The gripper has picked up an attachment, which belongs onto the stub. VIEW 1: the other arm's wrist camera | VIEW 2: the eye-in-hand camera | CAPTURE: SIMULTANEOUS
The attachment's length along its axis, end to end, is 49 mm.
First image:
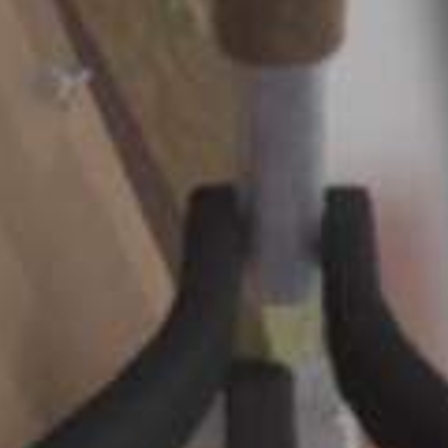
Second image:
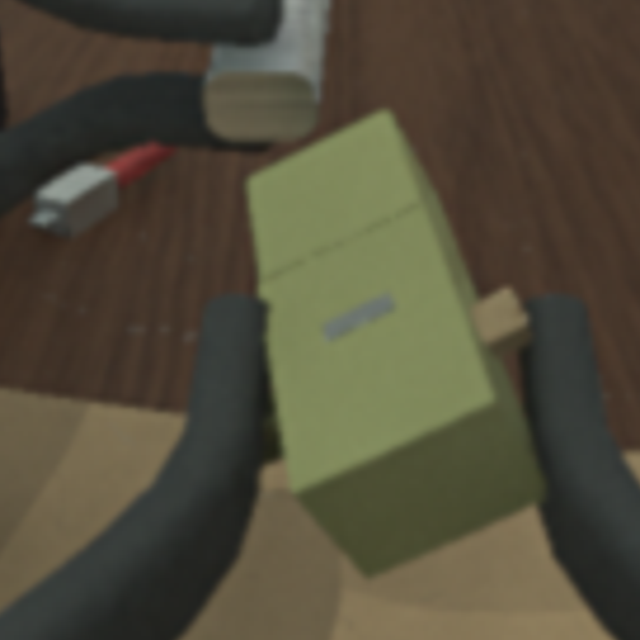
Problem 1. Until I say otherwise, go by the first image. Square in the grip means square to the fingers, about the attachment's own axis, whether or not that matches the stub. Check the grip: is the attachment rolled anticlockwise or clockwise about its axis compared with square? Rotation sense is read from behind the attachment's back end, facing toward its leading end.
Anticlockwise
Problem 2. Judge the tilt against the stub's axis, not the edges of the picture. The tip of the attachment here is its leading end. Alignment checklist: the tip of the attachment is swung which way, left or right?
left
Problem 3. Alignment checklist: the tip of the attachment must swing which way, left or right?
right
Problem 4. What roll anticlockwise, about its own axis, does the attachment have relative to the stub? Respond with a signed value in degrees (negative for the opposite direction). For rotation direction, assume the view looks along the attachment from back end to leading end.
24
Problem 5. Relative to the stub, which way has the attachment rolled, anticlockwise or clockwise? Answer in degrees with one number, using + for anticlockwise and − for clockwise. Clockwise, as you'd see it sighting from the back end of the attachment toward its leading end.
24
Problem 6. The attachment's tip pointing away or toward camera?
toward
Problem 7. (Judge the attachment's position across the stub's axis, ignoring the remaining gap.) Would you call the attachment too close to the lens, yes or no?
No
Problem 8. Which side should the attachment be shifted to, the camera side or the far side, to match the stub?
The camera side, 10.6 mm.
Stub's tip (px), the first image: [279, 263]
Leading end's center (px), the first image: [242, 242]
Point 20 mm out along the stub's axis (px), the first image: [279, 336]
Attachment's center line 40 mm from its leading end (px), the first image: [266, 331]
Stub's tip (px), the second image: [260, 106]
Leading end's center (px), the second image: [343, 190]
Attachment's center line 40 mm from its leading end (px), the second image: [406, 422]
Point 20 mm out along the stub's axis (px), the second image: [243, 207]
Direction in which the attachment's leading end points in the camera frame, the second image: [-0.19, -0.43, 0.88]
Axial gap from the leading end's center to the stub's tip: 9.8 mm
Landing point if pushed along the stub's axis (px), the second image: [346, 142]
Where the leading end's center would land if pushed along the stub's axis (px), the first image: [240, 202]
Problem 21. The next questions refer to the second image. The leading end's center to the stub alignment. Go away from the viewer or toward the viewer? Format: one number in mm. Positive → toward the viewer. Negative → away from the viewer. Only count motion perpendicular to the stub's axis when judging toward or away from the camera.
4.0
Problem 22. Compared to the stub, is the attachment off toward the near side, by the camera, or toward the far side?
Toward the far side, 4.0 mm.
